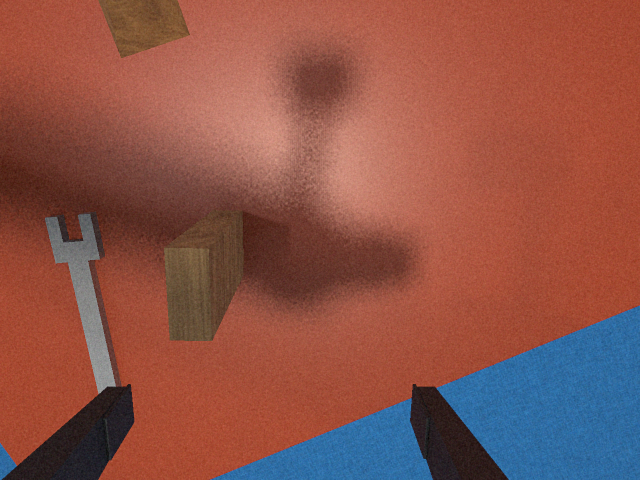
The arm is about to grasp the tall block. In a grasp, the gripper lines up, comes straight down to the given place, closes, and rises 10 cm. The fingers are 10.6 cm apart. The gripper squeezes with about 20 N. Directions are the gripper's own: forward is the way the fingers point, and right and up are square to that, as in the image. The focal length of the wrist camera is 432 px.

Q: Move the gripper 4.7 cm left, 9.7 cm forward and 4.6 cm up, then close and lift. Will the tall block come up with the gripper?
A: Yes.

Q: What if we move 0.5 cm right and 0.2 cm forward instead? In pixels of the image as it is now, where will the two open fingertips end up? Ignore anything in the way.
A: (148, 400) and (422, 399)

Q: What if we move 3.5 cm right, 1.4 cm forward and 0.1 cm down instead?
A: (233, 385) and (486, 384)

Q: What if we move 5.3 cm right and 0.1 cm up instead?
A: (273, 401) and (546, 401)

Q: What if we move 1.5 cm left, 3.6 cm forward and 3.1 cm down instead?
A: (137, 415) and (360, 415)
